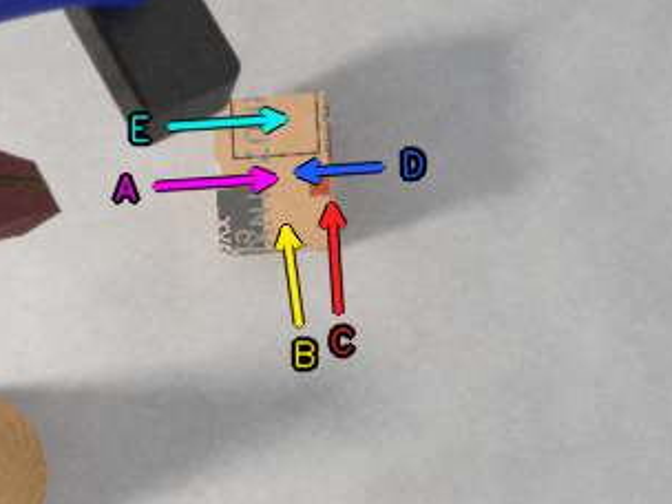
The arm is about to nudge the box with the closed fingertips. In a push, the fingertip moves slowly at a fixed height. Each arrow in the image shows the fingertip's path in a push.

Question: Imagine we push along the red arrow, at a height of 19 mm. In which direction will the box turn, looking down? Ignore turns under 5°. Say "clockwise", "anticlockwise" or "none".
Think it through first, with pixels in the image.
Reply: The push goes from (338, 311) to (331, 206).
In the image, it goes mostly up.
The center of mass is at (277, 177).
The push's line passes right of the center of mass.
Pushing up, right of the center of mass, turns it counterclockwise.
Answer: anticlockwise
